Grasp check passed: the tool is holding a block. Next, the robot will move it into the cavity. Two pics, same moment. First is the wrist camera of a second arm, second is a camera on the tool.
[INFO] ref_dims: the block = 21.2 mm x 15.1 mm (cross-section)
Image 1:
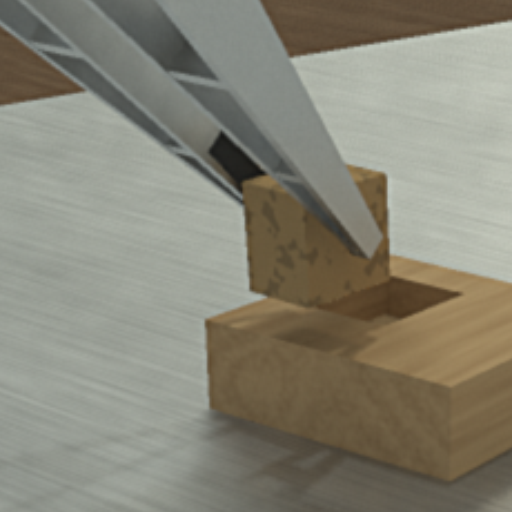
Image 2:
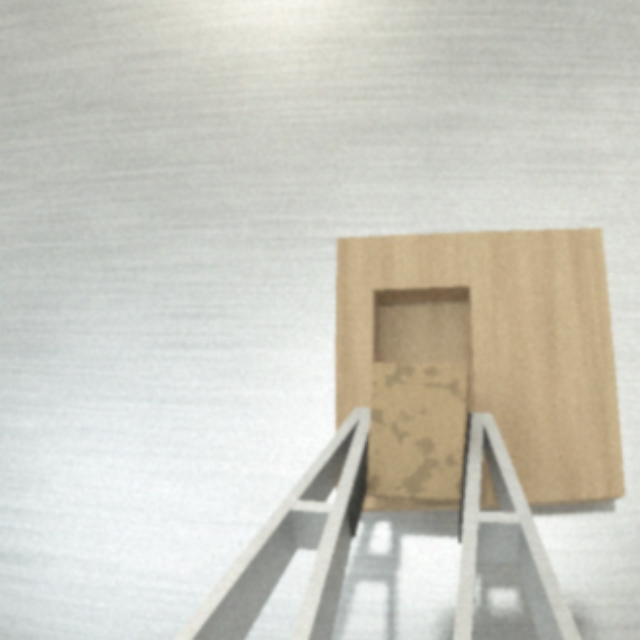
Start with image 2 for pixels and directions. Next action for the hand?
Twist the block 5 degrees anticlockwise, as seen from its rear end. Move the block 20 mm toward the top of the picture. Then slide it straight in.
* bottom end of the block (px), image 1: (321, 286)
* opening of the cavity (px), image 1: (385, 299)
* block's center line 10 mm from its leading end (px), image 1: (318, 234)
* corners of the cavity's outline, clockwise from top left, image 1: (302, 304), (385, 274), (465, 293), (384, 326)
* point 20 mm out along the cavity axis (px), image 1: (384, 199)
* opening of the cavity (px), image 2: (423, 349)
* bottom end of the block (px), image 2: (426, 443)
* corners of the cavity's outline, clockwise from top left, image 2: (373, 289), (470, 285), (475, 411), (374, 415)
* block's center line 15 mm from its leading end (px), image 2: (419, 434)
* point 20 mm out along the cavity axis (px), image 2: (415, 319)
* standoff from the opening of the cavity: 8 mm
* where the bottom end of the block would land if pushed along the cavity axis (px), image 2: (429, 449)
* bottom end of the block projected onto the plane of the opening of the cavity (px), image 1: (321, 325)
